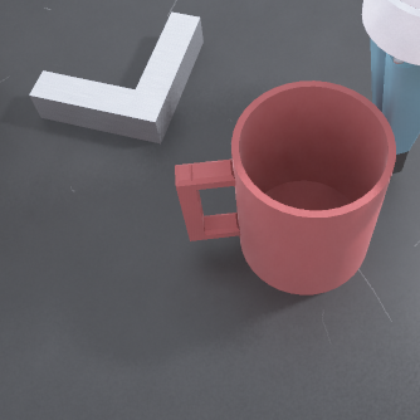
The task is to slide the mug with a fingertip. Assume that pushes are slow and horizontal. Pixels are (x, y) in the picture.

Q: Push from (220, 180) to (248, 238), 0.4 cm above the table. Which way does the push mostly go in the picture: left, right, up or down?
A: down

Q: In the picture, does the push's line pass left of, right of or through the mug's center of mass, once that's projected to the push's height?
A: Left of it

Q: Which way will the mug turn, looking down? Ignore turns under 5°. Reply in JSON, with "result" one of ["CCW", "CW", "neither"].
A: {"result": "CCW"}
